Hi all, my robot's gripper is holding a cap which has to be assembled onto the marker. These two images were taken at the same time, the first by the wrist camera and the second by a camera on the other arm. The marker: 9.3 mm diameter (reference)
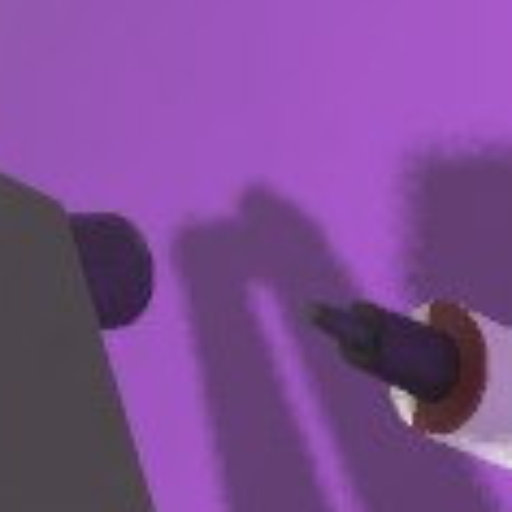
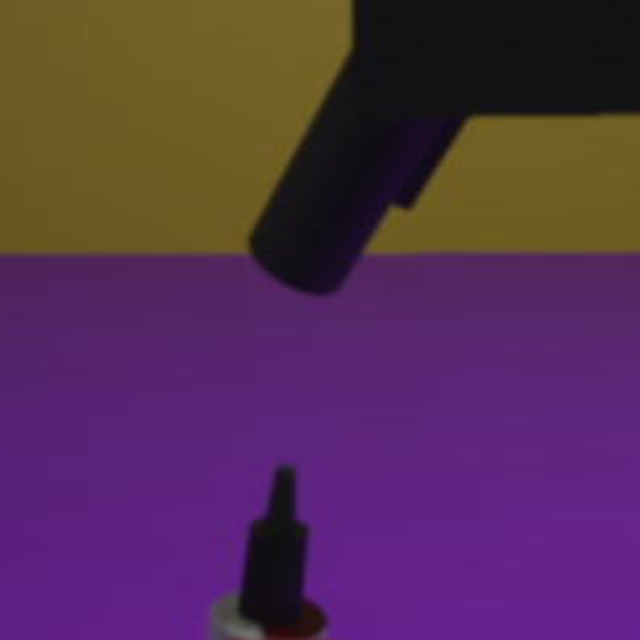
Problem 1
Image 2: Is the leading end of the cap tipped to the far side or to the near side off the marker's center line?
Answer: Far side
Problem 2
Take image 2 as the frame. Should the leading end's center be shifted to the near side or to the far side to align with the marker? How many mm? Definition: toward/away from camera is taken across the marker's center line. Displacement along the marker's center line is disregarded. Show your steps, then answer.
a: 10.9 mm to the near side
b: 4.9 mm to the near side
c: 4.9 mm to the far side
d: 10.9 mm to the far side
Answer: Image 2: leading end at (293, 263), marker at (286, 468)
Image 1: leading end at (112, 269), marker at (310, 311)
Let g be the gap along the axis, d the offset away from image 2's camera, and s the offset to the right in image 2
s ≈ -2.0 mm
In image 2 it looks 24.7 mm out along the axis: 0.94 g + 0.35 d = 24.7
In image 1 it looks 4.8 mm across the axis (down is positive): -1.0 d + 0.07 s = 4.8
Solving: g = 28.1 mm, d = -4.9 mm
Answer: c
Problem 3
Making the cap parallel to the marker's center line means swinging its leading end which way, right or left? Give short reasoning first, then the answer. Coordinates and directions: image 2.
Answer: Leading end at (293, 263)
10 mm back along its center line: (335, 191)
If it were straight, that would be at (303, 176)
The difference has a component of 33.3 px right
At about 8.55 px/mm, that's 33.3 / 8.55 = 3.9 mm
Its rear end leans asin(3.9 / 10) = 23° that way, so its leading end points left
Answer: Right
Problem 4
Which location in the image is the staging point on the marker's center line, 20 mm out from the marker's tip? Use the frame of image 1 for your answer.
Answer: (188, 258)
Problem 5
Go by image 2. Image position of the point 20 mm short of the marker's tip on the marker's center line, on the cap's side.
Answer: (303, 320)
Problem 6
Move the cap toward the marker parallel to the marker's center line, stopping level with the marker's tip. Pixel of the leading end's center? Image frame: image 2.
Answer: (269, 480)
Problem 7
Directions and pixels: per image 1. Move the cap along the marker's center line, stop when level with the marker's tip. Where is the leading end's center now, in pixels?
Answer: (287, 344)
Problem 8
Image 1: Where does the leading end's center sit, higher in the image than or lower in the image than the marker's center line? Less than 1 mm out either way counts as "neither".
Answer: Lower
